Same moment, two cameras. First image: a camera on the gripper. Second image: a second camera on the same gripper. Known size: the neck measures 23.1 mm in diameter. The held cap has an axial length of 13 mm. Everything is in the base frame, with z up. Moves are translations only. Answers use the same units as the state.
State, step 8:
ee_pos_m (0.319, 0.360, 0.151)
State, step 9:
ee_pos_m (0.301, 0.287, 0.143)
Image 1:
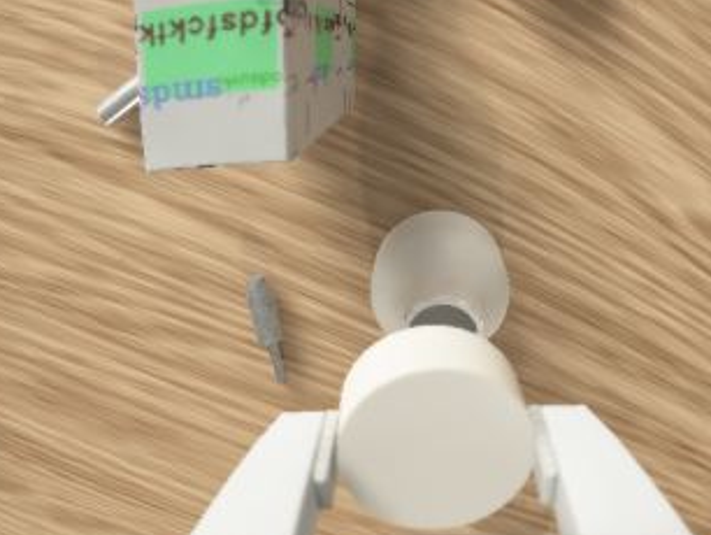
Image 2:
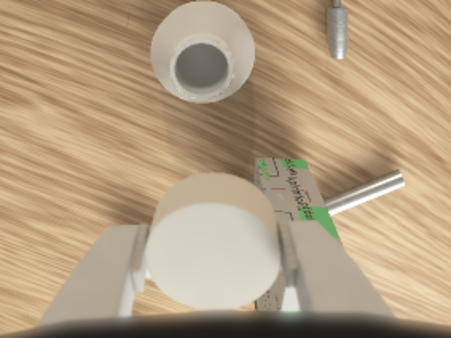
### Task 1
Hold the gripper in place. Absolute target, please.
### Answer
(0.301, 0.287, 0.143)
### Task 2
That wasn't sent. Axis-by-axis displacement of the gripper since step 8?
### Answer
(-0.018, -0.073, -0.008)
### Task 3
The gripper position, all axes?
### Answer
(0.301, 0.287, 0.143)
